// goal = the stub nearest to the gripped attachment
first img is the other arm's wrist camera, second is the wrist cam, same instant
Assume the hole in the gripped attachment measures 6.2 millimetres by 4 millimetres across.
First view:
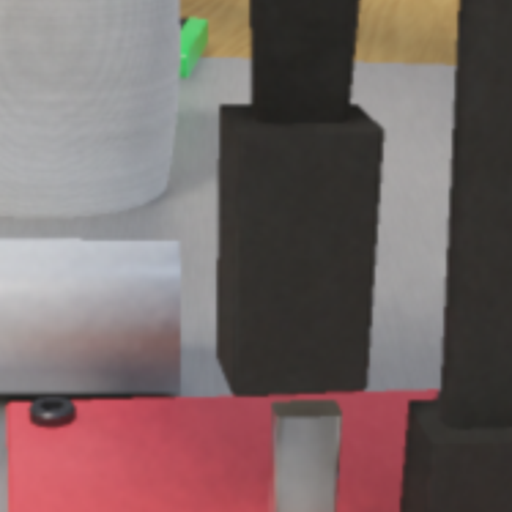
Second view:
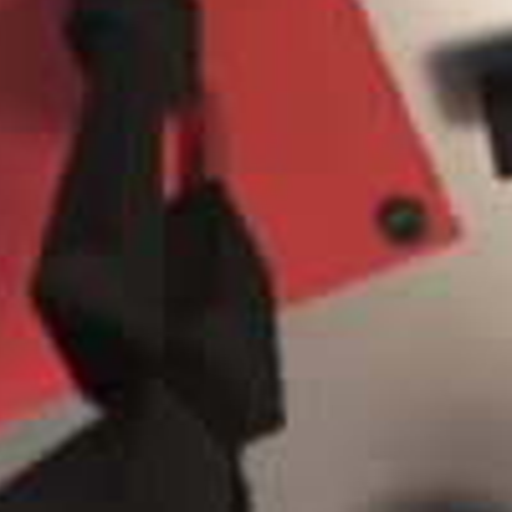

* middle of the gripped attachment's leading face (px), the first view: [290, 374]
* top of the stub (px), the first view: [306, 408]
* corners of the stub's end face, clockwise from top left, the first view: [270, 401], [335, 398], [344, 416], [277, 418]
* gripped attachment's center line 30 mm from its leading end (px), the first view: [304, 16]
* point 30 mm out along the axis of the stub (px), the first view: [323, 57]
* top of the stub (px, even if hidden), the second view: [203, 214]
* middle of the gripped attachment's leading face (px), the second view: [201, 246]
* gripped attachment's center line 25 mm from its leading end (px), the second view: [201, 414]
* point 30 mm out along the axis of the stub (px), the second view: [203, 412]
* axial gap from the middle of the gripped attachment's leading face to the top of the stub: 0.30 cm
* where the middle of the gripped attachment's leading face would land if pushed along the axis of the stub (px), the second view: [201, 230]
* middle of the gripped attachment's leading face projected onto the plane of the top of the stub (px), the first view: [288, 405]
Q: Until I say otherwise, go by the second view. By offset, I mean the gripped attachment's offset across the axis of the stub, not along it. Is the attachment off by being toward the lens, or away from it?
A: Away from the lens, 1.7 mm.
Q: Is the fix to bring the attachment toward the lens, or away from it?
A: Toward the lens, 1.7 mm.
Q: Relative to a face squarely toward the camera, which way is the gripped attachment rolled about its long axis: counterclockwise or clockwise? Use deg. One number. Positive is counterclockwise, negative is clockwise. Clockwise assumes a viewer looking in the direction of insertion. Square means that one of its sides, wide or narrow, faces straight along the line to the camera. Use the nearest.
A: 27
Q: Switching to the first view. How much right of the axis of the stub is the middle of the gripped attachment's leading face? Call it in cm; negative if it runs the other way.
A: -0.16
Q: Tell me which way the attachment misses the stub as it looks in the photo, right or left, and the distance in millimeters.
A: Left, 1.6 millimeters
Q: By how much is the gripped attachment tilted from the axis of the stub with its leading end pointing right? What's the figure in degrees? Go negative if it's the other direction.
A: 0
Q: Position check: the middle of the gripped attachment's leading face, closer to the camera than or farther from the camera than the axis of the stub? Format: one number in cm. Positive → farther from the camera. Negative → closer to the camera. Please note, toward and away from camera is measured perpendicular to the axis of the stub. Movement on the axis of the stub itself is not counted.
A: 0.06
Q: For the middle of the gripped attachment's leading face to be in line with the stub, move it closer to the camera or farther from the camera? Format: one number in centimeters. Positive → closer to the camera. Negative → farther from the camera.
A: 0.06
